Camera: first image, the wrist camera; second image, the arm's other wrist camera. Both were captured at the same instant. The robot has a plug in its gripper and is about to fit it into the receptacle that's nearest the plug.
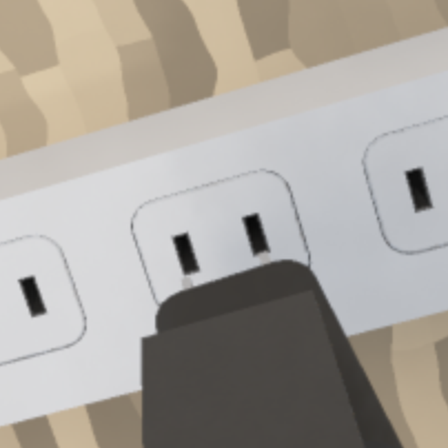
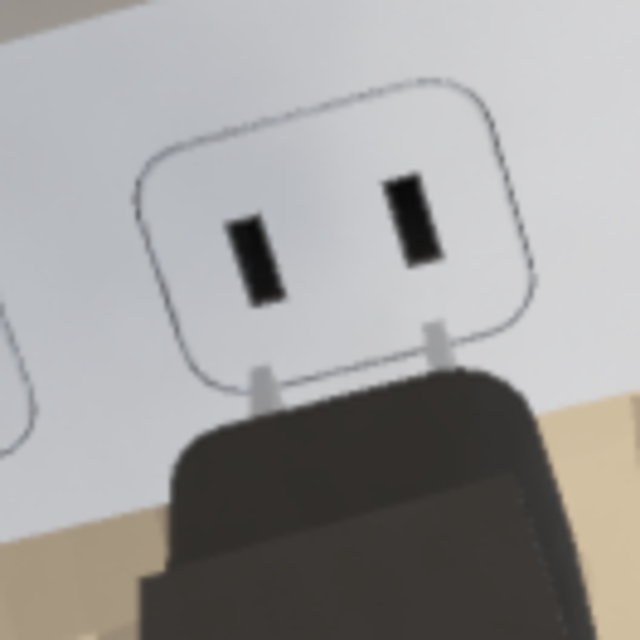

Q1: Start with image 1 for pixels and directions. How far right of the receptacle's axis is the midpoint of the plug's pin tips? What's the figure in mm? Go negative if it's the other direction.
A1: 0.0

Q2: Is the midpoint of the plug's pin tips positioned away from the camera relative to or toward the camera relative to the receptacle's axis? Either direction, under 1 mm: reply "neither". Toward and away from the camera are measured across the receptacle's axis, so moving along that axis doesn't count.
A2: Toward

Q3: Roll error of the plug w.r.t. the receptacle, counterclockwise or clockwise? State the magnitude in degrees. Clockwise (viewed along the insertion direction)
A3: Counterclockwise, 2 degrees

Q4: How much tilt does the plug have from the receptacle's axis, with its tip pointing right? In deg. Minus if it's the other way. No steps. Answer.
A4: -2

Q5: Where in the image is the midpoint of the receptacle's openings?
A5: [220, 244]

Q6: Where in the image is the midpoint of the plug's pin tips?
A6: [229, 281]

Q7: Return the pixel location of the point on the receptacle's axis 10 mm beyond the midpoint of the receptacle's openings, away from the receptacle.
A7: [226, 269]

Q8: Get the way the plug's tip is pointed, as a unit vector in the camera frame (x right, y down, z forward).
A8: [0.04, -0.23, 0.97]

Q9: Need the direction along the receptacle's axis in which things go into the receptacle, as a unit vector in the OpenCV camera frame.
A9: [0.07, -0.24, 0.97]

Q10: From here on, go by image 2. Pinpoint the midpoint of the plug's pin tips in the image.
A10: [357, 378]

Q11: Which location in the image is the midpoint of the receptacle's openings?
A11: [334, 241]

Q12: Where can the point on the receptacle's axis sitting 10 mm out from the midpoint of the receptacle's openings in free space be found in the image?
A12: [343, 300]

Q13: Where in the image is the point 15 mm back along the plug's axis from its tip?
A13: [369, 496]

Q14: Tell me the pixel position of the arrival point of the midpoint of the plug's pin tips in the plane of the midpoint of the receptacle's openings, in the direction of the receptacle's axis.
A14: [339, 261]

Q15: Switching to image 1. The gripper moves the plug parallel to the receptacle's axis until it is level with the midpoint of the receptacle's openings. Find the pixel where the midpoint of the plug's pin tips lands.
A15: [218, 235]

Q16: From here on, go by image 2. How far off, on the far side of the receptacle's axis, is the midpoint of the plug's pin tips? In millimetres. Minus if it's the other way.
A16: 1.8

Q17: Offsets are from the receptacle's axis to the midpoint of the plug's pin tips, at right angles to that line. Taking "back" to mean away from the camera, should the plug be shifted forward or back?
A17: forward
